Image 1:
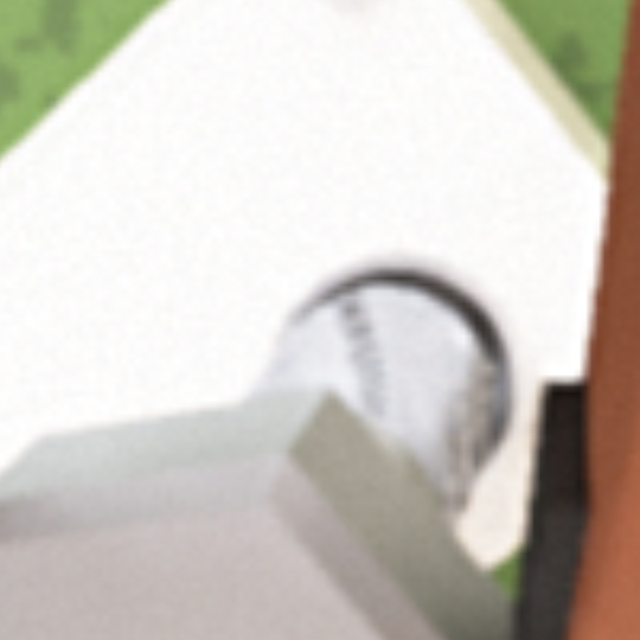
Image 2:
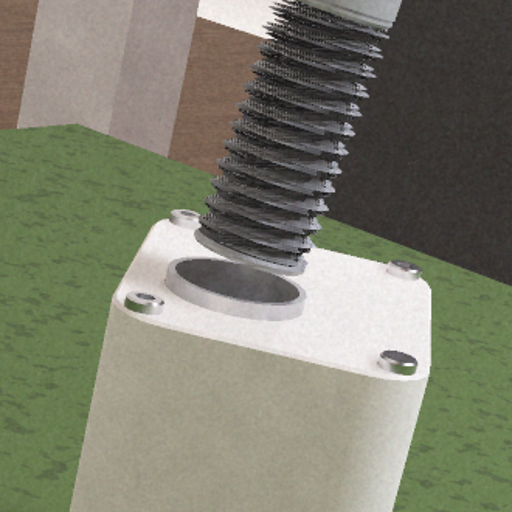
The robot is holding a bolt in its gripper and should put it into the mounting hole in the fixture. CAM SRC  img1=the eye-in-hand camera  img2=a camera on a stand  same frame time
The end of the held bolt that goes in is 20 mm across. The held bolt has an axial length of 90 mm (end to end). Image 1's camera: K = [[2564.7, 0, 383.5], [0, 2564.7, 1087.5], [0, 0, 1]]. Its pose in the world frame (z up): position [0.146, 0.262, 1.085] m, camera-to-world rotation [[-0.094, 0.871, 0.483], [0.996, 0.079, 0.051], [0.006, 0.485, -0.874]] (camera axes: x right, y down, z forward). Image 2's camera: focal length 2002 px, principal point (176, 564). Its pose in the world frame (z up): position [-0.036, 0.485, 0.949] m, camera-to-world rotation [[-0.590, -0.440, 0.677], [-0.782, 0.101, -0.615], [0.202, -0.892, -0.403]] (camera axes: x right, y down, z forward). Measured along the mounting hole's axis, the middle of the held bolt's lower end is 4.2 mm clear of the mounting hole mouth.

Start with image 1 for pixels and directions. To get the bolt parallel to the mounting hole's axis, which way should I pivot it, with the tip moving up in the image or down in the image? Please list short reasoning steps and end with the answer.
Tip at (383, 403)
50 mm back along its center line: (291, 566)
If it were straight, that would be at (387, 587)
The difference has a component of 19.1 px up in the image
At about 14.16 px/mm, that's 19.1 / 14.16 = 1.3 mm
Its tail end leans asin(1.3 / 50) = 1° that way, so its tip points down in the image
Final answer: up
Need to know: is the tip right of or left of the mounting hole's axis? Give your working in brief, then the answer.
Tip at (383, 403), mounting hole at (396, 391)
Gap along the axis ≈ 4.2 mm
Pushed straight in, it lands at (383, 391)
Its miss has a component of 13.3 px left
Scale that way ≈ 11.48 px/mm
Offset = 13.3 / 11.48 = 1.2 mm
Final answer: left
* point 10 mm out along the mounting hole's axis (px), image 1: (397, 421)
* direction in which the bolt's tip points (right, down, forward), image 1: [0.13, -0.46, 0.88]
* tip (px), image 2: (248, 255)
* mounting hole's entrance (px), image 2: (237, 280)
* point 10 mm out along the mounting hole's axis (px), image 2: (250, 221)
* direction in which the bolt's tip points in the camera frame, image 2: [-0.31, 0.89, 0.33]
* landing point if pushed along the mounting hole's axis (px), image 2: (242, 280)
